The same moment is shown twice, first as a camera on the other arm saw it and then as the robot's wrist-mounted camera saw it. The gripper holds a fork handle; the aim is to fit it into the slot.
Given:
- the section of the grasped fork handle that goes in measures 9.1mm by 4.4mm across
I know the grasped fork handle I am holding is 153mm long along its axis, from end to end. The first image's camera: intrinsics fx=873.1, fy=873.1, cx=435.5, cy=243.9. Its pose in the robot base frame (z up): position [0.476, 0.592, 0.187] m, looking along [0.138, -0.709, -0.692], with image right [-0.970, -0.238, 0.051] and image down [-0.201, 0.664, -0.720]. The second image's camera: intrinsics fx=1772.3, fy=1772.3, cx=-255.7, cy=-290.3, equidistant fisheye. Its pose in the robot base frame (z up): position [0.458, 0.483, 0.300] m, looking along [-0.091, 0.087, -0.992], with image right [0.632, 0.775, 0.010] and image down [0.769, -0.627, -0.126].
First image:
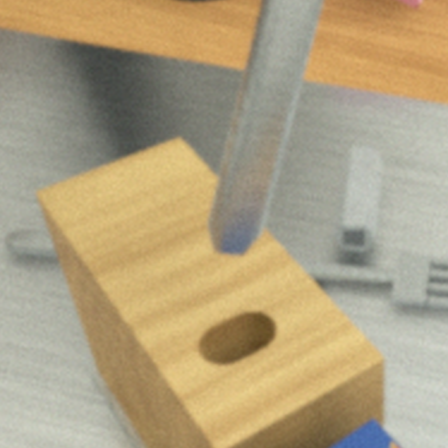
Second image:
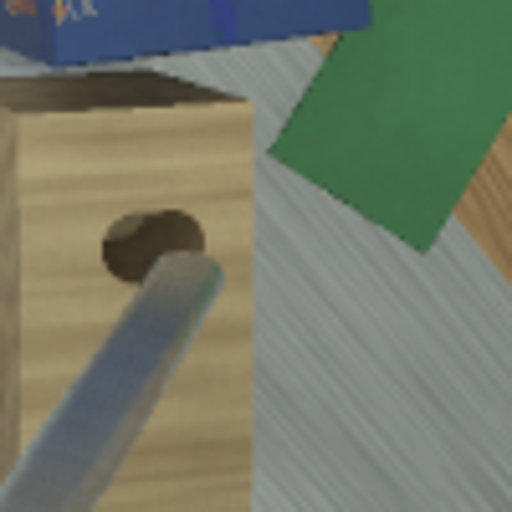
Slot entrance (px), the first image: (237, 337)
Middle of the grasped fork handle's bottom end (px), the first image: (229, 251)
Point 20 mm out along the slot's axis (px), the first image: (224, 258)
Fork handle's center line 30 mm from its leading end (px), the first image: (275, 70)
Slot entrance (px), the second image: (153, 247)
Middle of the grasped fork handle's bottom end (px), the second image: (196, 263)
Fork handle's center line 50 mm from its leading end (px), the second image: (89, 433)
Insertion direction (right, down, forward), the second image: [-0.01, 0.13, 0.99]
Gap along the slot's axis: 23.1 mm
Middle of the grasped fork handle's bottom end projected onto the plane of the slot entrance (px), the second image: (152, 233)
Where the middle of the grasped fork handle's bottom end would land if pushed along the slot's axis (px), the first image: (243, 343)
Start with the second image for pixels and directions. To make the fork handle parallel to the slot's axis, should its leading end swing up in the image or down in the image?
Down
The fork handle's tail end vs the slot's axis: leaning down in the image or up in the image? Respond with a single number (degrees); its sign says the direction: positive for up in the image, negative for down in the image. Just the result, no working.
-9
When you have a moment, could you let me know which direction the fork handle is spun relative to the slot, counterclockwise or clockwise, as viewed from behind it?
Clockwise
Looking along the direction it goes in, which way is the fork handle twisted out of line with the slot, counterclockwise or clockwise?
It's twisted 12° clockwise out of line.
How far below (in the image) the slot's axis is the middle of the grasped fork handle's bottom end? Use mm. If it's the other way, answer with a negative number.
-1.9
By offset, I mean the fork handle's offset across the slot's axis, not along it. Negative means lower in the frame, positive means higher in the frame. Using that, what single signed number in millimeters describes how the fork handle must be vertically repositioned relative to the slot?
-1.9 mm
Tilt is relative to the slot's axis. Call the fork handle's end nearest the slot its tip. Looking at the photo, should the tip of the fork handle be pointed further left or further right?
It should be pointed further left.
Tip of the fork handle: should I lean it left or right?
Left.
